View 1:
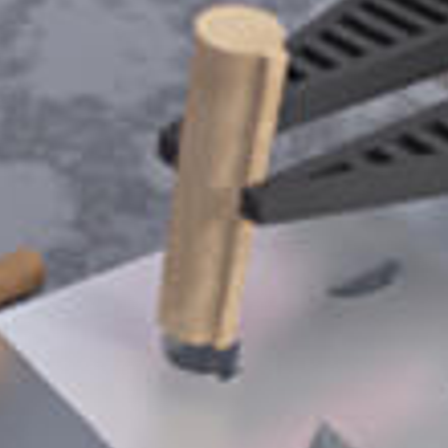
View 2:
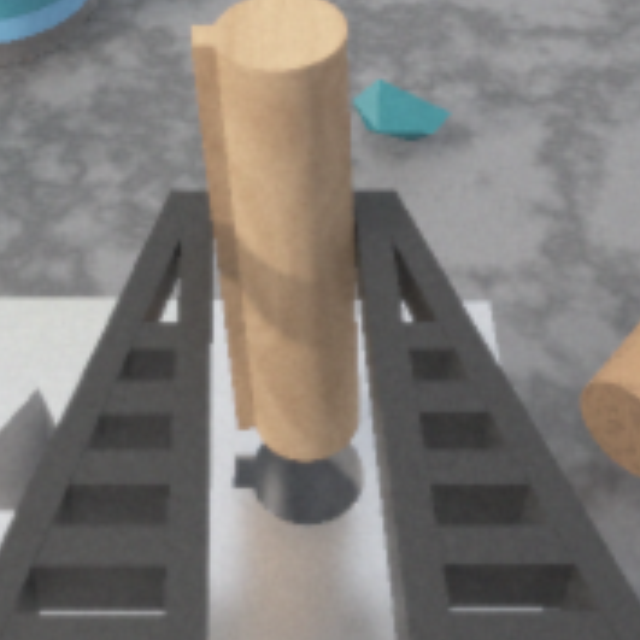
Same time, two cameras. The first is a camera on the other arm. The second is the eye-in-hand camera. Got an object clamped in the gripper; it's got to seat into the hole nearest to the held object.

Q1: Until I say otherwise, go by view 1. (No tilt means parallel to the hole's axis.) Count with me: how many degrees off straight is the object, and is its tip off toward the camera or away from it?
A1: 2 degrees, away from the camera.
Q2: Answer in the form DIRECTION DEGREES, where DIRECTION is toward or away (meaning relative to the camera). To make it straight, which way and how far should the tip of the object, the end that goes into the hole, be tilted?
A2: toward 2
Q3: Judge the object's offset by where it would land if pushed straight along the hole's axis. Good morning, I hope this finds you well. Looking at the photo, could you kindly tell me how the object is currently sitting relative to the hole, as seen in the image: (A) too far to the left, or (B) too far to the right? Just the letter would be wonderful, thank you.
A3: A
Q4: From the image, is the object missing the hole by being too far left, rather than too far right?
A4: Yes
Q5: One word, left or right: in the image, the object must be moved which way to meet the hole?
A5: right
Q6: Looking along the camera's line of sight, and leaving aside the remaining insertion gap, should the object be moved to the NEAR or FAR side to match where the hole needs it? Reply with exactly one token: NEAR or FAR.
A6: FAR
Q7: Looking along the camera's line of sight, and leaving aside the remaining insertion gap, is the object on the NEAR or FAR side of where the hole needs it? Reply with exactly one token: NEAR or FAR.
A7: NEAR
